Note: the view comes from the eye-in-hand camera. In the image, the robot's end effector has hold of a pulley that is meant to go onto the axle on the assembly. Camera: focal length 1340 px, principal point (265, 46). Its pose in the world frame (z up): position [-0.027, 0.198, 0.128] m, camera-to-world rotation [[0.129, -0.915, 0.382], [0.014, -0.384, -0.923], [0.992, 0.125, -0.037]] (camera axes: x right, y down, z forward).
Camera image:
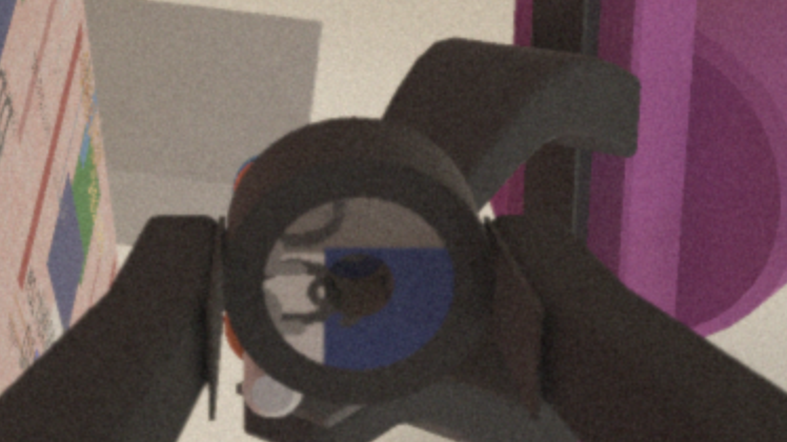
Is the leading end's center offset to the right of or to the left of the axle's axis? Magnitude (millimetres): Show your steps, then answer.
Leading end at (350, 231), axle at (272, 393)
Gap along the axis ≈ 1.6 mm
Pushed straight on, it lands at (350, 227)
Its miss has a component of 91.6 px to the right
Scale that way ≈ 7.99 px/mm
Offset = 91.6 / 7.99 = 11.5 mm
Final answer: right, 11.5 mm
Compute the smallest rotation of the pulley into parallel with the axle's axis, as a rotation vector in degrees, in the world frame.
[-1, 0, -6]
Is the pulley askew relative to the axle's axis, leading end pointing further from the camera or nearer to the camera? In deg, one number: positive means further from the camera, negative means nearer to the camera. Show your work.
Leading end at (350, 231)
10 mm back along its center line: (356, 268)
If it were straight, that would be at (356, 260)
The difference has a component of 8.3 px further from the camera
At about 8.23 px/mm, that's 8.3 / 8.23 = 1.0 mm
Its rear end leans asin(1.0 / 10) = 6° that way, so its leading end points nearer to the camera
Final answer: -6
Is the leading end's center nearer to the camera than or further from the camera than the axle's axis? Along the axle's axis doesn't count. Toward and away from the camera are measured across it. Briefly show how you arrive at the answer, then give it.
Leading end at (350, 231), axle at (272, 393)
Gap along the axis ≈ 1.6 mm
Pushed straight on, it lands at (350, 227)
Its miss has a component of 158.9 px nearer to the camera
Scale that way ≈ 7.52 px/mm
Offset = 158.9 / 7.52 = 21.1 mm
Final answer: nearer
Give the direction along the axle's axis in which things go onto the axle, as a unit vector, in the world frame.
[0.56, -0.83, -0.06]
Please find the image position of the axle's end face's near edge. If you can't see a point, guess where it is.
(270, 373)
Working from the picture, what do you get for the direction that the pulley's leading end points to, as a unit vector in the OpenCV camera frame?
[0.00, -0.30, 0.96]
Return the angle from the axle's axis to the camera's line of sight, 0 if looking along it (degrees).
26 degrees
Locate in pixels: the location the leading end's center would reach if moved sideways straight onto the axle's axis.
(272, 399)
